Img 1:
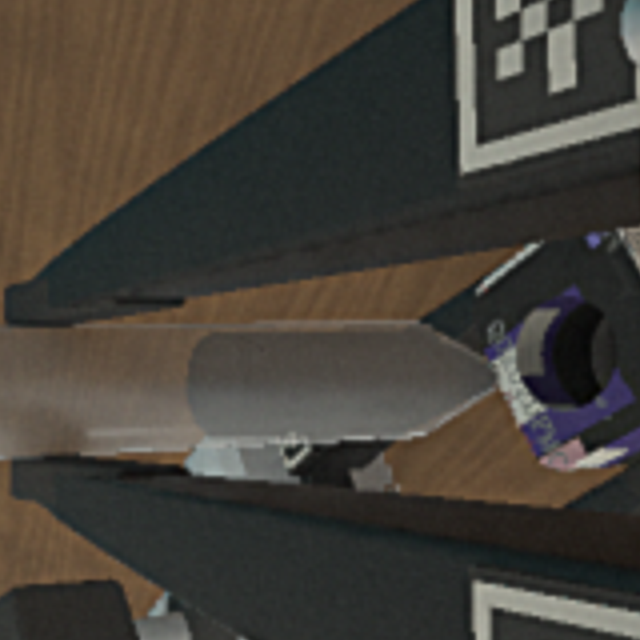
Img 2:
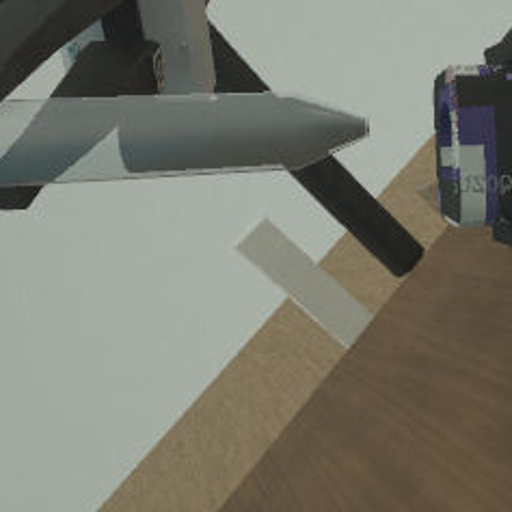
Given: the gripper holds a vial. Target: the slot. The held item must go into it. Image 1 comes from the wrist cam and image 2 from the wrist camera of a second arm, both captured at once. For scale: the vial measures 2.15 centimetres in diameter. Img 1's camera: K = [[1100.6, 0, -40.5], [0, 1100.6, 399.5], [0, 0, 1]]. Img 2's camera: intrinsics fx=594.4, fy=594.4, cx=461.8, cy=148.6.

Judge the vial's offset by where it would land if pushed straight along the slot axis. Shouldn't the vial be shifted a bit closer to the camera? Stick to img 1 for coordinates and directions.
No

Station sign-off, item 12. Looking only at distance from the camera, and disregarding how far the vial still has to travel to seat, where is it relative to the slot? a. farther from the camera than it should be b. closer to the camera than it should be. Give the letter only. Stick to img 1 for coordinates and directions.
b
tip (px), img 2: [368, 127]
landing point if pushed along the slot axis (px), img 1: [574, 375]
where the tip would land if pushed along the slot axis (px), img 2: [445, 124]

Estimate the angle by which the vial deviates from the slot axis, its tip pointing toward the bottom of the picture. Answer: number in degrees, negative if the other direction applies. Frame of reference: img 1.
-1

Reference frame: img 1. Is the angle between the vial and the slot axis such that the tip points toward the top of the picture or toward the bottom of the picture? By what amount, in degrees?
1 degree up
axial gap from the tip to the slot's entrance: 22.2 mm

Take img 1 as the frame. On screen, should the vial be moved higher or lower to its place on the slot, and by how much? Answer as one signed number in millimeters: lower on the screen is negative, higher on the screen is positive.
+4.4 mm

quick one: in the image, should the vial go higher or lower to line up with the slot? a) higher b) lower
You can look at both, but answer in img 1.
a
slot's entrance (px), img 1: [564, 353]
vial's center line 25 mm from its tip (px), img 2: [276, 131]
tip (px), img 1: [491, 376]
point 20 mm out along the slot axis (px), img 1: [489, 353]
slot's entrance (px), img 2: [446, 141]
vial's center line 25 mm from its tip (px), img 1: [385, 380]

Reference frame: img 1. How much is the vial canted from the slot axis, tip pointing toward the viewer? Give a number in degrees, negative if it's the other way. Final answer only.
3

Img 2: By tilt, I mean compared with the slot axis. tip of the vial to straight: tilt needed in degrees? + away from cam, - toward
-3°

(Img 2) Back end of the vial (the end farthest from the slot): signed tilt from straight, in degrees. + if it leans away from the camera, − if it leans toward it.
-3°
